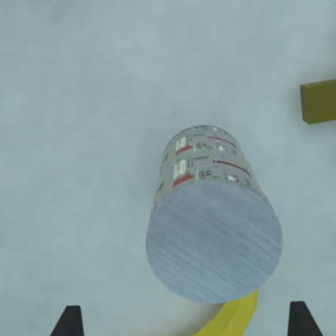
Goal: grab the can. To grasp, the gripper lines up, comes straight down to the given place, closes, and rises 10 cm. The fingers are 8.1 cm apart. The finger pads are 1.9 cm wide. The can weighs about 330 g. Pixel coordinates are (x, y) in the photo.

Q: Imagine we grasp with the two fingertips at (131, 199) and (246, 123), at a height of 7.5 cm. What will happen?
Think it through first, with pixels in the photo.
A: Way in: clear.
The fingers overlap it by 4.7 cm from their tips.
They meet a corner or a slope.
That's too steep for friction to hold.
Answer: It slips out as the fingers close.
